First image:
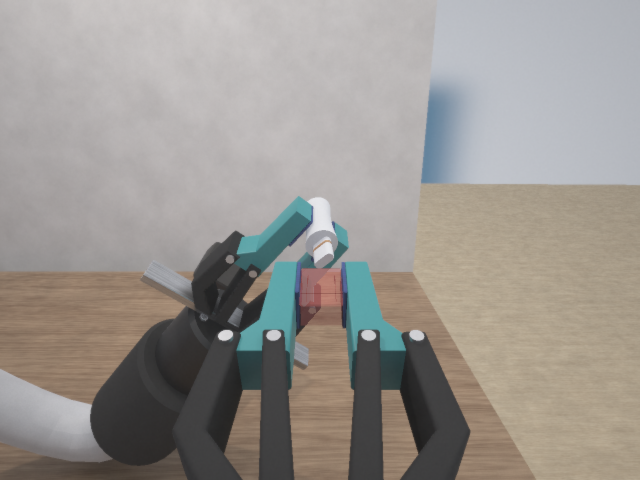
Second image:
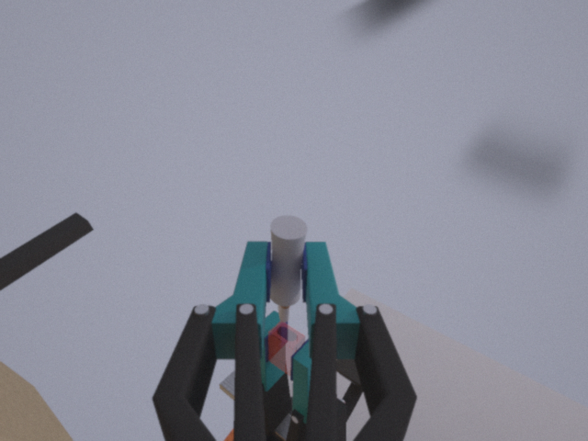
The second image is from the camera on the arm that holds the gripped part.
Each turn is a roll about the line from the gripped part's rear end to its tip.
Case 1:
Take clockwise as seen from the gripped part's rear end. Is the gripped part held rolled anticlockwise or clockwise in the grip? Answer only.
Anticlockwise
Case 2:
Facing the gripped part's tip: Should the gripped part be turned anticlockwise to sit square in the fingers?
Yes
